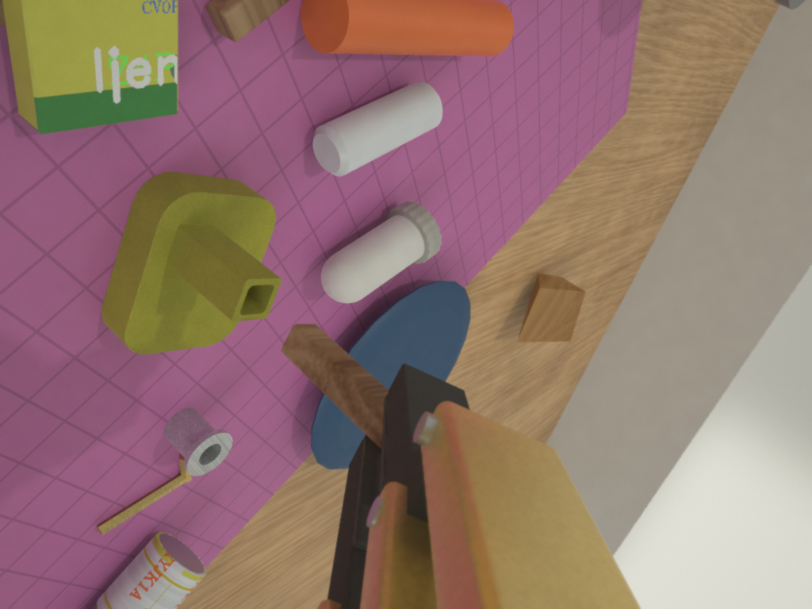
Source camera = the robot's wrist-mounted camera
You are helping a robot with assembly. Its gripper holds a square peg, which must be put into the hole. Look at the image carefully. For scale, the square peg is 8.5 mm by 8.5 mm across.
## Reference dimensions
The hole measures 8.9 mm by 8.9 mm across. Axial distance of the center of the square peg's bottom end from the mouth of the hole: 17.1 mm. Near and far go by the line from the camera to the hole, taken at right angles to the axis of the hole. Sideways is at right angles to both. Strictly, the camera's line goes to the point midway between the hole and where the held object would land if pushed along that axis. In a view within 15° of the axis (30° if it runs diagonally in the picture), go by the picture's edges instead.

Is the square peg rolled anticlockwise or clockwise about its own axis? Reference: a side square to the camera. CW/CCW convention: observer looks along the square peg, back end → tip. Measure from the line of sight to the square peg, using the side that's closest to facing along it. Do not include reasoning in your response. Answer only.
anticlockwise

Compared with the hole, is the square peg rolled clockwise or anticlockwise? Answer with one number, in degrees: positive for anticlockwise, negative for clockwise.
-4.4

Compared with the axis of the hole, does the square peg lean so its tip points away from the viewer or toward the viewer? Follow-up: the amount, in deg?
away, 0.5°

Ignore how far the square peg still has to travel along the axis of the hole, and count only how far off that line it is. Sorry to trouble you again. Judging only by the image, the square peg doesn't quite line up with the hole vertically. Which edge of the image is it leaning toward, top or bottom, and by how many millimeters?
Bottom, 0.7 mm

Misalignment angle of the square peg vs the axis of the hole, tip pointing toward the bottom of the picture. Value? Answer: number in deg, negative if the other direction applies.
-2.9

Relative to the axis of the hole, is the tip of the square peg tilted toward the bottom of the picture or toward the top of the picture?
up
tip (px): (298, 337)
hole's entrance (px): (257, 299)
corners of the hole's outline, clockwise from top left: (249, 285), (275, 284), (264, 313), (238, 315)
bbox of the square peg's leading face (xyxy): [278, 323, 317, 352]
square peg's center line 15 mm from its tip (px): (337, 373)
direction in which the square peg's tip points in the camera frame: [-0.69, -0.55, 0.47]
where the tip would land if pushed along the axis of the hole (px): (255, 301)
